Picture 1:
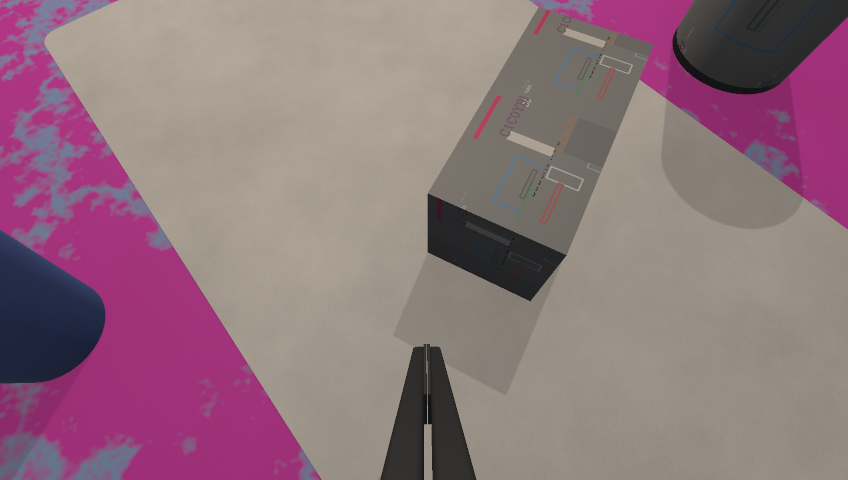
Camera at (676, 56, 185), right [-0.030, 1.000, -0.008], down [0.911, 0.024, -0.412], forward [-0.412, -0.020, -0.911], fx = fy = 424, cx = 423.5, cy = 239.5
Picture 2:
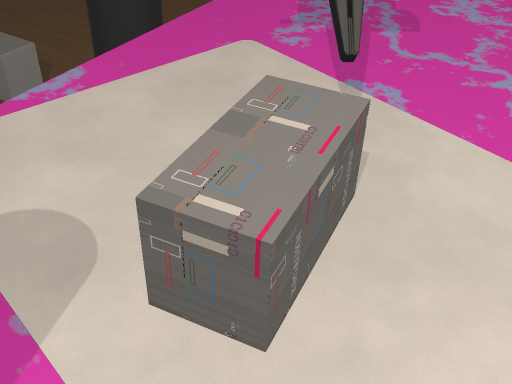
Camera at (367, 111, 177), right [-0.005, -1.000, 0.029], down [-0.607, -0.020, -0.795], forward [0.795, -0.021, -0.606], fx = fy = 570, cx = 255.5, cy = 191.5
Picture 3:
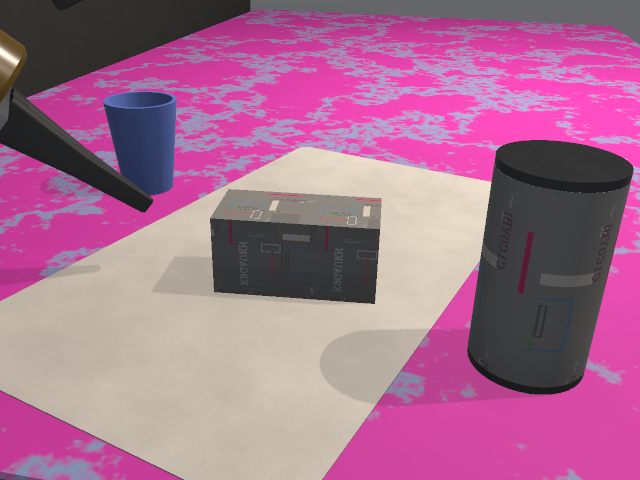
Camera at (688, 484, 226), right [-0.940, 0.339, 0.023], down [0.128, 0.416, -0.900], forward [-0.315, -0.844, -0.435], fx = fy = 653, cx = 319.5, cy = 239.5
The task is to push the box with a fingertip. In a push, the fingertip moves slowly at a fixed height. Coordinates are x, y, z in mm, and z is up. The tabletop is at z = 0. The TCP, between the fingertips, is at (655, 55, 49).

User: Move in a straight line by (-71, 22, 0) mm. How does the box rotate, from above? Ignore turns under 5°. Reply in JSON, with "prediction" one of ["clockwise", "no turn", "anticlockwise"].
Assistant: {"prediction": "clockwise"}

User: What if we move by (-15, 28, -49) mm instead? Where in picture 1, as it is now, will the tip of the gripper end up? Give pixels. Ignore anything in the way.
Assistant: (493, 341)

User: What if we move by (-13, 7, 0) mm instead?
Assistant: (450, 318)

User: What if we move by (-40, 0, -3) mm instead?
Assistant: (429, 245)

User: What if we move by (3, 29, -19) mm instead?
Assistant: (510, 377)

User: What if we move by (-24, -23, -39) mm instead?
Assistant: (374, 312)

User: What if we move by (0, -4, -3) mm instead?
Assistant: (415, 359)

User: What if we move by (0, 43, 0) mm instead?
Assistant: (565, 362)
